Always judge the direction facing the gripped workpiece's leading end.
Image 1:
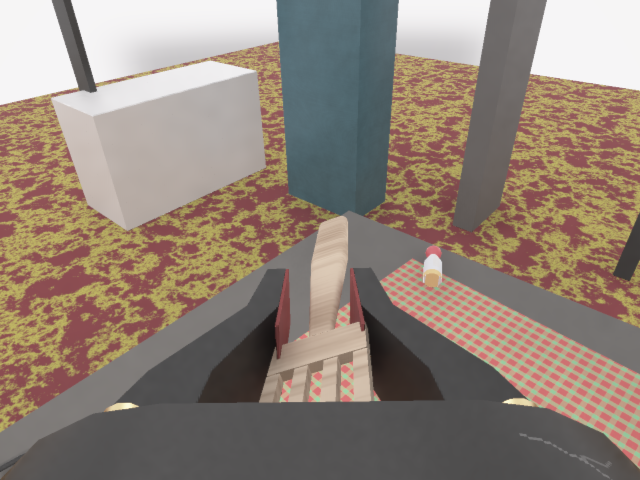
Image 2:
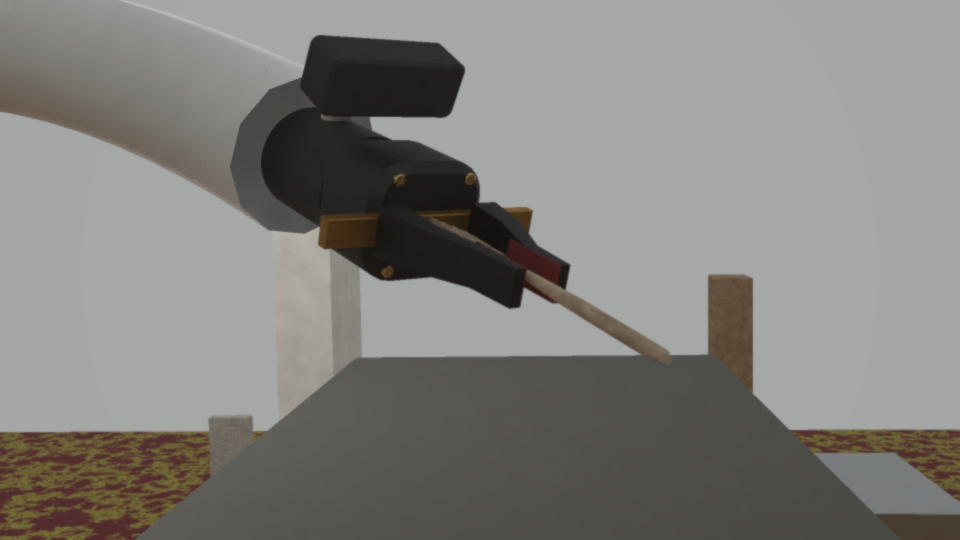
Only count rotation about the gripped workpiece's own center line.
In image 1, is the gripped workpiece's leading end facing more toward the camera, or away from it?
away
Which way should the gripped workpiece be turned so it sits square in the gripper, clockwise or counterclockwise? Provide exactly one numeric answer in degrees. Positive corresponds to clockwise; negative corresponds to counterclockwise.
-20
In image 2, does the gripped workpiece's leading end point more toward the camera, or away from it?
toward
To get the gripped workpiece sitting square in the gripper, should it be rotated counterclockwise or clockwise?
counterclockwise
